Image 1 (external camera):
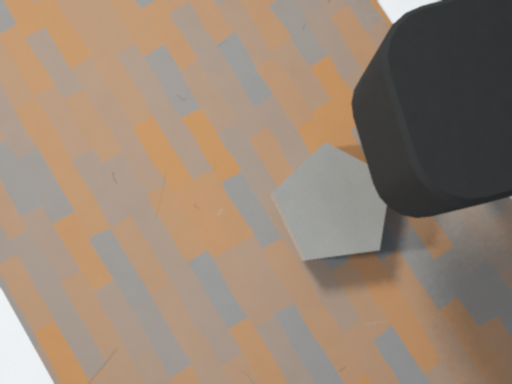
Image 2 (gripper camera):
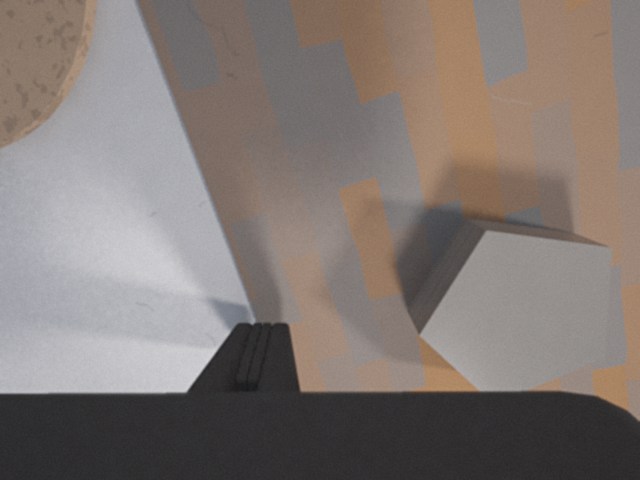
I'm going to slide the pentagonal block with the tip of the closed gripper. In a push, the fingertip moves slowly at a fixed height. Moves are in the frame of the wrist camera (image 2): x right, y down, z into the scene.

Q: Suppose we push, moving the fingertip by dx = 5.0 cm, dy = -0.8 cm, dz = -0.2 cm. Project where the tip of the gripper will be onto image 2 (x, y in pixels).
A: [433, 318]

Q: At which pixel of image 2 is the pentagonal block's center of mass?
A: [509, 307]

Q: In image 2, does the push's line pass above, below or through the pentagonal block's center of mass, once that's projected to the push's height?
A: Through it

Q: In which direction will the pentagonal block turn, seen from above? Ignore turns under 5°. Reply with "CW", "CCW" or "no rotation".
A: no rotation
